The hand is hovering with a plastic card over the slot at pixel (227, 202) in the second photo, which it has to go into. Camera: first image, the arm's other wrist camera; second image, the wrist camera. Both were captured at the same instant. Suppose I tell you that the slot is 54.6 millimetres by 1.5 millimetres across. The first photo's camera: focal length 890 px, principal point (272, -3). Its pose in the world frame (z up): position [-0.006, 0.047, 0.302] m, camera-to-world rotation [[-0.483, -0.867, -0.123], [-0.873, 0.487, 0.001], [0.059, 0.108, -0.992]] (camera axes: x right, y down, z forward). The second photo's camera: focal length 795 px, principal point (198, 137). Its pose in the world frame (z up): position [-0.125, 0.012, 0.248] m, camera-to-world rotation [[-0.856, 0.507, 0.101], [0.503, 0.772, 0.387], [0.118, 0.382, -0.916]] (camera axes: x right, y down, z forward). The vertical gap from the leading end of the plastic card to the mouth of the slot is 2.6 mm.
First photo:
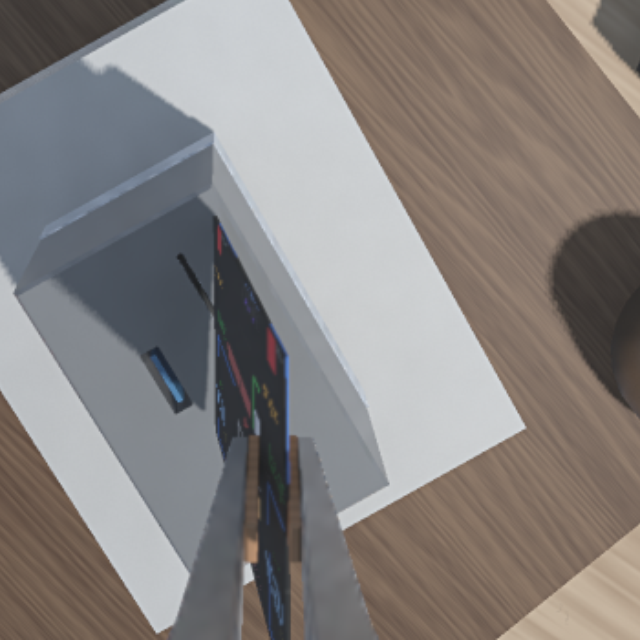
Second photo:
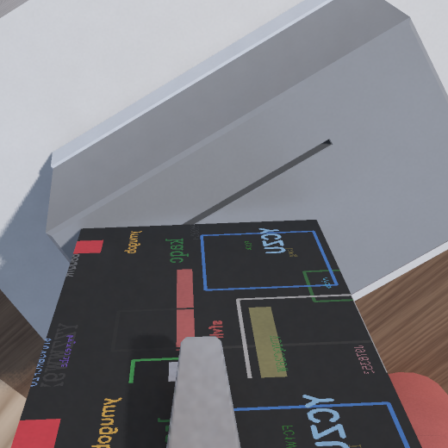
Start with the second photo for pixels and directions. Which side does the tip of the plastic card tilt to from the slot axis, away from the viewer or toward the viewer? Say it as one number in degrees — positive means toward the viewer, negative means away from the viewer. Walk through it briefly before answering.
If it were straight, the plastic card would be seen about 30° from end-on
It's seen about 21° from end-on
Its tail end leans 30 - 21 = 9° toward the viewer, so its tip points away from the viewer
=> -9
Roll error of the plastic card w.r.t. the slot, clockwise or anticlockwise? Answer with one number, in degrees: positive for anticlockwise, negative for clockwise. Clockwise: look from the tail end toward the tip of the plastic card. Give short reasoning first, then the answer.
Across its tip, its midline runs from (87, 229) to (310, 221)
Matched to the slot, that would run from (105, 279) to (296, 170)
So it's rolled about 29° clockwise
=> -29
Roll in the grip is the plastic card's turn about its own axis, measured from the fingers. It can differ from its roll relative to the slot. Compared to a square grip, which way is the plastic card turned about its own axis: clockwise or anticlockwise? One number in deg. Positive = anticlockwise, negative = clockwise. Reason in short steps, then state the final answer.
Across its tip, its midline runs from (87, 229) to (310, 221)
Square in the fingers, that would run from (87, 228) to (310, 222)
So it's rolled about 0°
=> 0
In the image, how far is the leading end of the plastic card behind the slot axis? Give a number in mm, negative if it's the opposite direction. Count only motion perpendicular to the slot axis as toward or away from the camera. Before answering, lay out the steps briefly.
The second photo: tip at (199, 225), slot at (227, 202)
The first photo: tip at (216, 322), slot at (232, 343)
Let g be the gap along the axis, d the offset away from the second photo's camera, and s the offset to the right in the second photo
s ≈ -7.8 mm
In the second photo it looks 3.1 mm out along the axis: 0.48 g + 0.88 d + 0.04 s = 3.1
In the first photo it looks -4.0 mm across the axis (right is positive): -0.98 d + 0.21 s = -4.0
Solving: g = 2.7 mm, d = 2.4 mm
=> +2.4
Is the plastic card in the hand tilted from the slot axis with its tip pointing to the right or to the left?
Right
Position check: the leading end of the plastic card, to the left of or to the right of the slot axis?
Left
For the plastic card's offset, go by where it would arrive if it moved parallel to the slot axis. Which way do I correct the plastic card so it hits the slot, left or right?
right
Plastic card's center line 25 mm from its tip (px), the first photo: (230, 364)
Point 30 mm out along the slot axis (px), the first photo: (234, 410)
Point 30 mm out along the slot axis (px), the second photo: (250, 271)
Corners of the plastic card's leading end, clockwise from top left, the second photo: (87, 228), (310, 219), (310, 223), (87, 231)
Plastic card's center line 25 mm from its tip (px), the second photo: (202, 271)
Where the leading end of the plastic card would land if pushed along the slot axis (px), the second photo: (197, 220)
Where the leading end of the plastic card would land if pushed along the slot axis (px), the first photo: (216, 317)
